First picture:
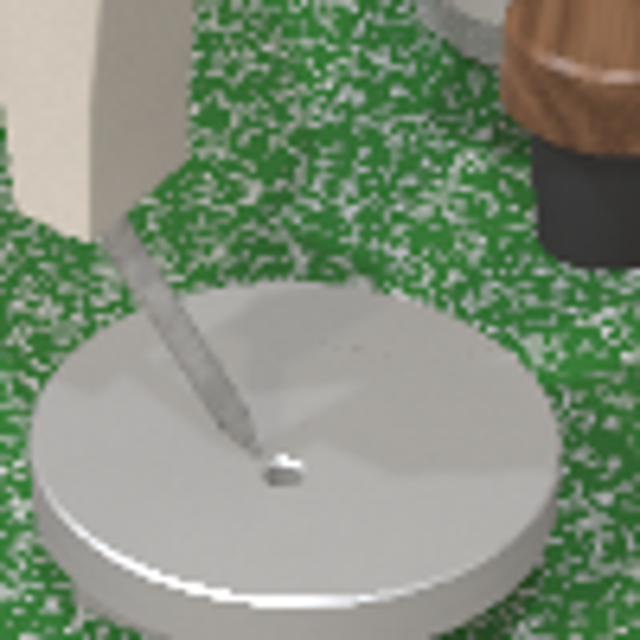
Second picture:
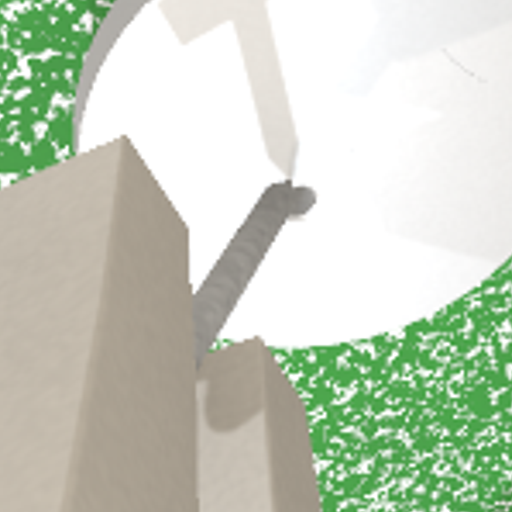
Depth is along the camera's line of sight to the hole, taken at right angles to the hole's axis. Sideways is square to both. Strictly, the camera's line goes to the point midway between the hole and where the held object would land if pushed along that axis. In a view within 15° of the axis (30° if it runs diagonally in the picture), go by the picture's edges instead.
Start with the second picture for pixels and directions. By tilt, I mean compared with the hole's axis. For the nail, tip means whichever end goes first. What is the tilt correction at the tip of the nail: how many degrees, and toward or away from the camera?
23° toward the camera
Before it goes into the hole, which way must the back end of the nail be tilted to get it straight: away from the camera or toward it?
The back end must be tilted 23° away from the camera.
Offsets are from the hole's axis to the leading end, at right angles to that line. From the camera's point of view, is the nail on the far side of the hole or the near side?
The near side
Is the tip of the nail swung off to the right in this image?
Yes.
